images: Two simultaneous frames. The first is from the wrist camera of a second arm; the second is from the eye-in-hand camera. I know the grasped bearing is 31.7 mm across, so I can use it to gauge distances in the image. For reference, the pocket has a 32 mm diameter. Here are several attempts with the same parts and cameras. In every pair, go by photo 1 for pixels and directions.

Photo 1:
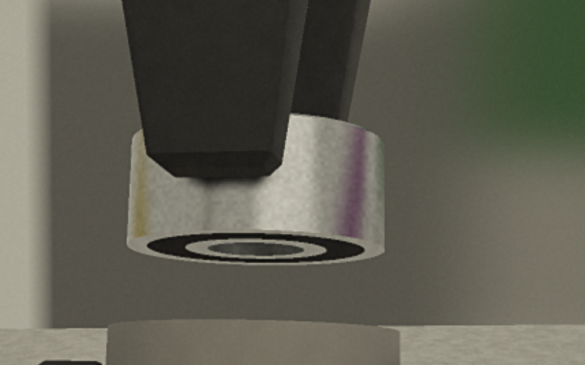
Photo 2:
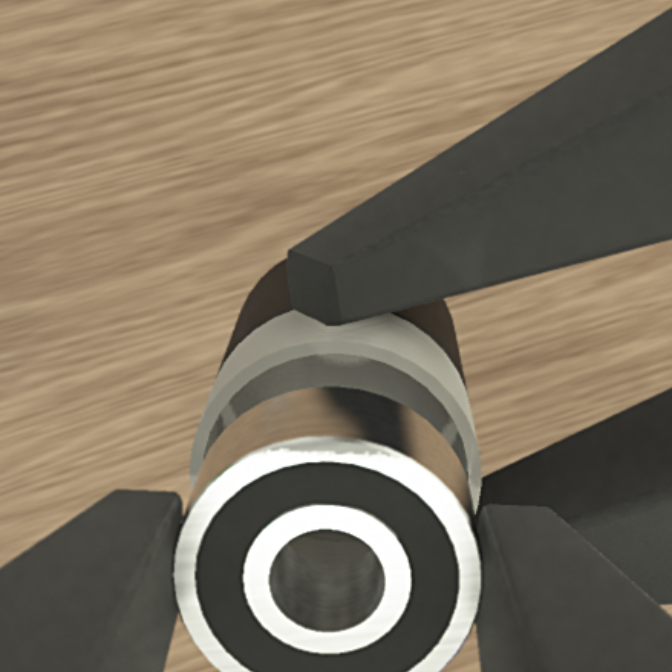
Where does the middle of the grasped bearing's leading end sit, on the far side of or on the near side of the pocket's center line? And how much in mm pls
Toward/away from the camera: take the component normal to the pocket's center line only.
0.0 mm
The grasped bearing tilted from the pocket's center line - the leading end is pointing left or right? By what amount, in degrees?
0°
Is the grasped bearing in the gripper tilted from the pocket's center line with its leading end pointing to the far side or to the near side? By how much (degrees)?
0°

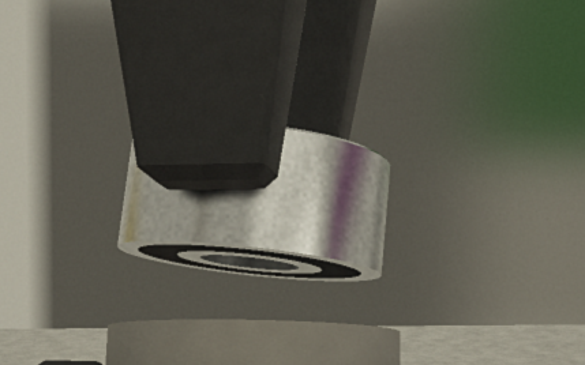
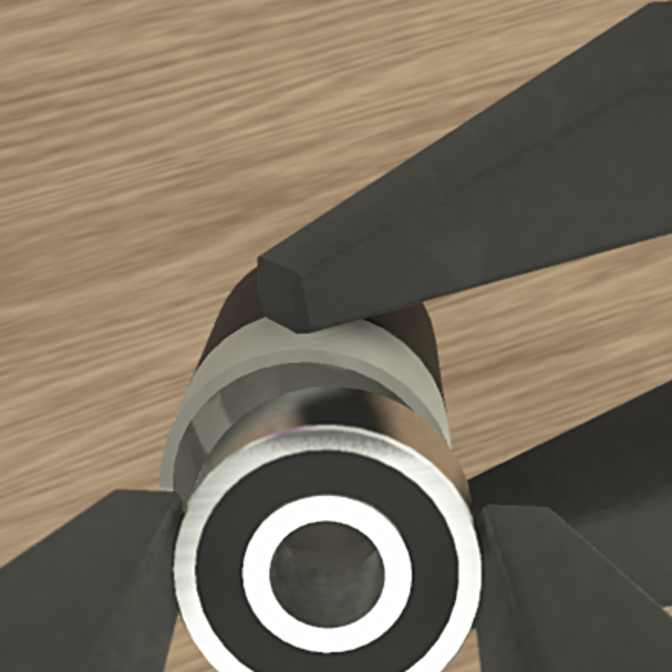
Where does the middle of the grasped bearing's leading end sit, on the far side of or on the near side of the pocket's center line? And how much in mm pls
Near side, 3.2 mm
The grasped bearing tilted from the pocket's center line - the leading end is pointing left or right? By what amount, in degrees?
Left, 5°
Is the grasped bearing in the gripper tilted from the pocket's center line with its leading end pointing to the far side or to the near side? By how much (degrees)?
Far side, 1°

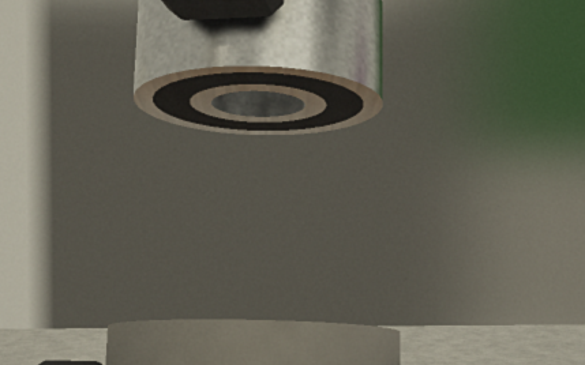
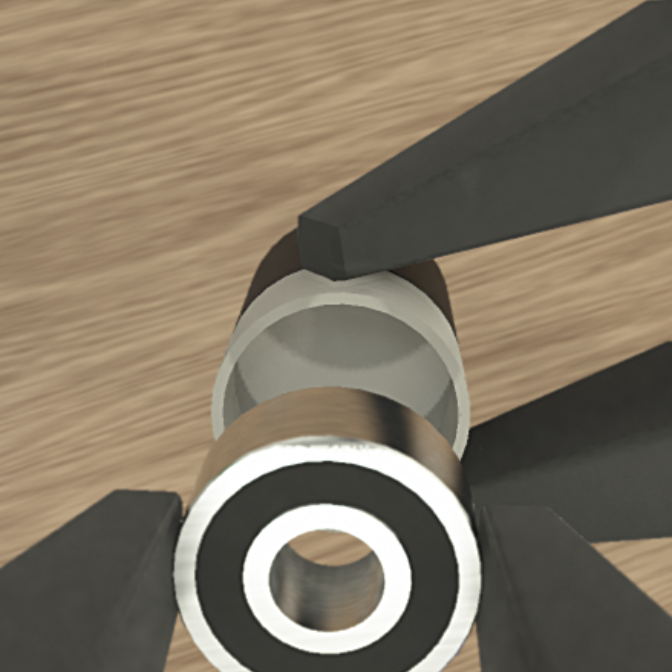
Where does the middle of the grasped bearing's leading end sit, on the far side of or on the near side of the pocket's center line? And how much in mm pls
0.0 mm
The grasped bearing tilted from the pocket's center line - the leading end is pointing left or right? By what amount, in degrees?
0°
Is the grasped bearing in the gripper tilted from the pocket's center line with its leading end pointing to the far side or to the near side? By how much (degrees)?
0°
